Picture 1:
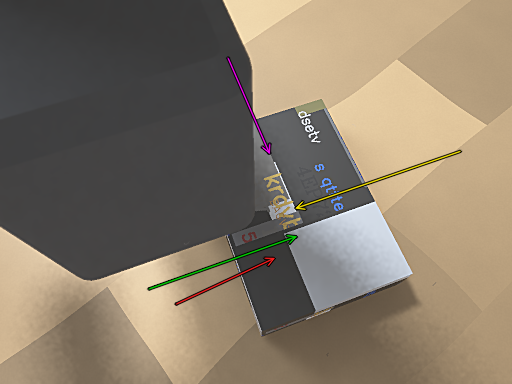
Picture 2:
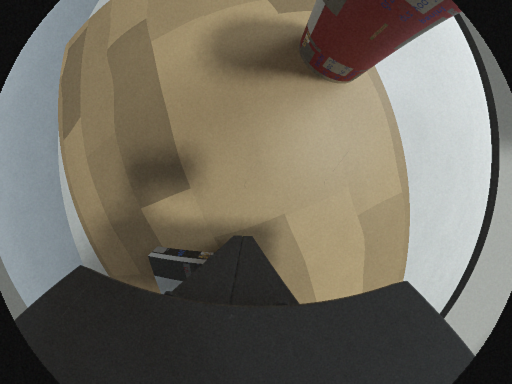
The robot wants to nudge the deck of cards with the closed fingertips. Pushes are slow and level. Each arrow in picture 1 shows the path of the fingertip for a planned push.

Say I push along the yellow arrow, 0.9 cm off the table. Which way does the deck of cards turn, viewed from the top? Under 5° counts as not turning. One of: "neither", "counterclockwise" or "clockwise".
neither
